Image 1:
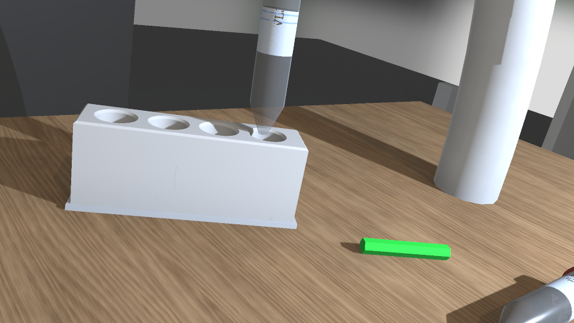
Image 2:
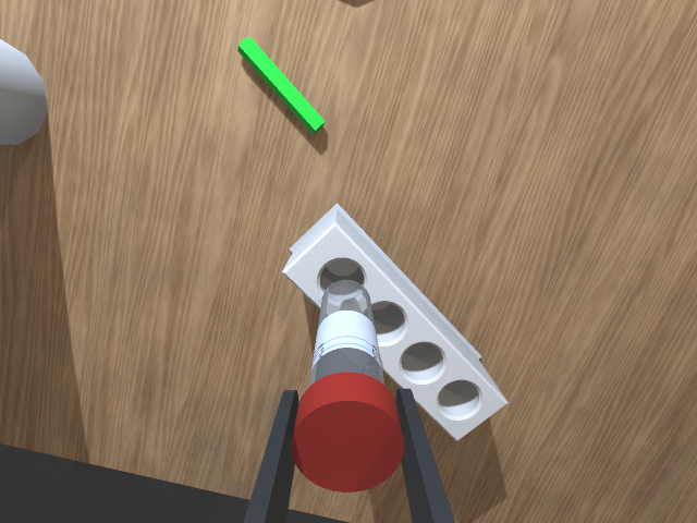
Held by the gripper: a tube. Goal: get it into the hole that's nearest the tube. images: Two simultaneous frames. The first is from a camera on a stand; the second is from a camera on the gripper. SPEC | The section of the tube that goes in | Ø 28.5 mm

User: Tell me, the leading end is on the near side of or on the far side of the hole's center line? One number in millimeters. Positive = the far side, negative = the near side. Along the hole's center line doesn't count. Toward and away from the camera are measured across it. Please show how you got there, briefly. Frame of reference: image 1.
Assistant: Image 1: leading end at [262, 133], hole at [267, 134]
Image 2: leading end at [346, 286], hole at [342, 282]
Let g be the gap along the axis, d the offset away from image 1's camera, and s the offset to the right in image 1
s ≈ -3.9 mm
In image 1 it looks 0.1 mm out along the axis: 0.95 g + 0.32 d = 0.1
In image 2 it looks 2.5 mm across the axis (right is positive): -0.83 d - 0.56 s = 2.5
Solving: g = 0.2 mm, d = -0.4 mm
Answer: -0.4

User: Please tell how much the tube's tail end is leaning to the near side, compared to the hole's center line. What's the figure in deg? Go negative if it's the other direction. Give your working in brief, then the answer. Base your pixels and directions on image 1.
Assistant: If it were straight, the tube would be seen about 72° from end-on
It's seen about 73° from end-on
Its tail end leans 73 - 72 = 1° to the far side, so its leading end points to the near side
Answer: -1

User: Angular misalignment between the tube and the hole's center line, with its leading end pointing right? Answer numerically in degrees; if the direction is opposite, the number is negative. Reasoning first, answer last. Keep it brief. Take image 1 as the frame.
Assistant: Leading end at [262, 133]
50 mm back along its center line: [271, 74]
If it were straight, that would be at [273, 75]
The difference has a component of 2.1 px left
At about 1.25 px/mm, that's 2.1 / 1.25 = 1.7 mm
Its tail end leans asin(1.7 / 50) = 2° that way, so its leading end points right
Answer: +2

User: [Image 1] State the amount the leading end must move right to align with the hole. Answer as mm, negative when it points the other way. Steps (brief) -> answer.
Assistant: Leading end at [262, 133], hole at [267, 134]
Gap along the axis ≈ 0.3 mm
Pushed straight in, it lands at [262, 133]
Its miss has a component of 4.7 px left
Scale that way ≈ 1.19 px/mm
Offset = 4.7 / 1.19 = 3.9 mm
Answer: +3.9
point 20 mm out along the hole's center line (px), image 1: [271, 112]
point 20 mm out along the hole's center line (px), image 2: [342, 292]
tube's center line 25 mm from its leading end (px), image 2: [346, 302]
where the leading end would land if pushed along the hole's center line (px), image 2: [346, 286]
